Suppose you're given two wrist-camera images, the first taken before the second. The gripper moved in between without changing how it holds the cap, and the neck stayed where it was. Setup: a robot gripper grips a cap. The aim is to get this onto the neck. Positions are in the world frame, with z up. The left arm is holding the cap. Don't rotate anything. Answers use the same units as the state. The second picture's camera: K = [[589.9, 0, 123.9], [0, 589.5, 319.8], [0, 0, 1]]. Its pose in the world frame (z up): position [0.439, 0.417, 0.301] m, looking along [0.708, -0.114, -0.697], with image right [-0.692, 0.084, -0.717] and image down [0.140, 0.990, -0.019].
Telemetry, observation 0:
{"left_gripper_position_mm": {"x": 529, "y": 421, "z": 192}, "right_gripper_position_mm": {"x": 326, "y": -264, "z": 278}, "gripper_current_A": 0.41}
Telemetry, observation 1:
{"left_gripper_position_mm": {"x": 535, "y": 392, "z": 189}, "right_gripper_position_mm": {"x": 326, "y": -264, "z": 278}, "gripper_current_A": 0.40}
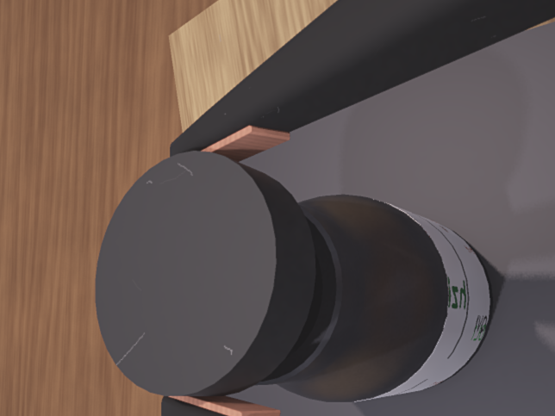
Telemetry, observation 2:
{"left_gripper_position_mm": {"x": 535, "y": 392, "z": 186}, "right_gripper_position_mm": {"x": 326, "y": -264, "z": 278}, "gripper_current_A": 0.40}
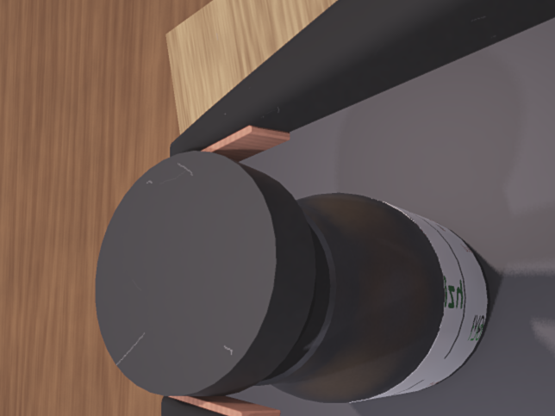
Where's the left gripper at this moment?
{"x": 535, "y": 392, "z": 186}
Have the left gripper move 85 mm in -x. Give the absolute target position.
{"x": 450, "y": 392, "z": 186}
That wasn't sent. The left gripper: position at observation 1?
{"x": 535, "y": 392, "z": 189}
